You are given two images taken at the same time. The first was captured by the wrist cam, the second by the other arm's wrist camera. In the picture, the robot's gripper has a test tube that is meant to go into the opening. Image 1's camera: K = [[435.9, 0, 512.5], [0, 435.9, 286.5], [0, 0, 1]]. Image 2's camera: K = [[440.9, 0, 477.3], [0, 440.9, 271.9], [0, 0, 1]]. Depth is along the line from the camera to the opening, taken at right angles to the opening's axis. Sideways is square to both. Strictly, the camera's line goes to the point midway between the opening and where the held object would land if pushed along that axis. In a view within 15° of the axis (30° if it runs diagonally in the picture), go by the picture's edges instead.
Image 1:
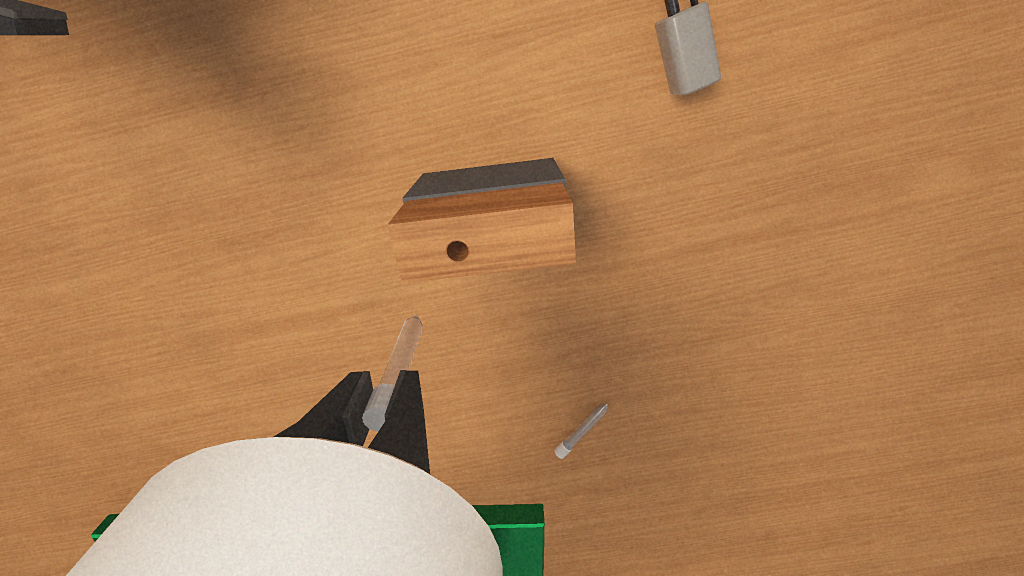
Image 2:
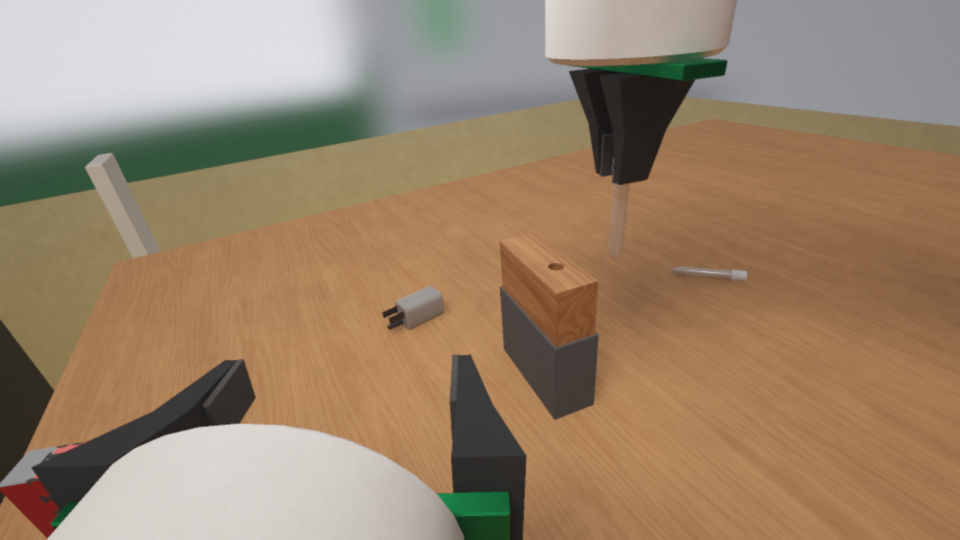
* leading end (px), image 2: (615,261)
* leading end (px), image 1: (416,317)
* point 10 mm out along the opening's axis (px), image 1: (455,260)
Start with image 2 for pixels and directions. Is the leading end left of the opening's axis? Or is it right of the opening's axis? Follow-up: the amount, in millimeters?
36.3 mm right
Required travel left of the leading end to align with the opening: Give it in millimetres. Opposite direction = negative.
36.3
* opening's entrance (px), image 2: (556,266)
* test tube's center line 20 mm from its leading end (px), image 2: (617,231)
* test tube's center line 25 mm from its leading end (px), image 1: (405,347)
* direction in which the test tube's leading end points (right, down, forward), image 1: [-0.01, -0.44, 0.90]
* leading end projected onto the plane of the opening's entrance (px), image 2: (614,271)
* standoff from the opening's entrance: 7.2 mm
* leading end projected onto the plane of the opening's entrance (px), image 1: (419,310)
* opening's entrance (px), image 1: (457,251)
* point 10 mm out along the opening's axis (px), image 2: (556,252)
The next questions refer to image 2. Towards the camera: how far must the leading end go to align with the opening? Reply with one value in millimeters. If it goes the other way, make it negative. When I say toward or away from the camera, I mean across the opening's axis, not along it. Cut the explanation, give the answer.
-3.8
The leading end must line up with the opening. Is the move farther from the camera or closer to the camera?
farther
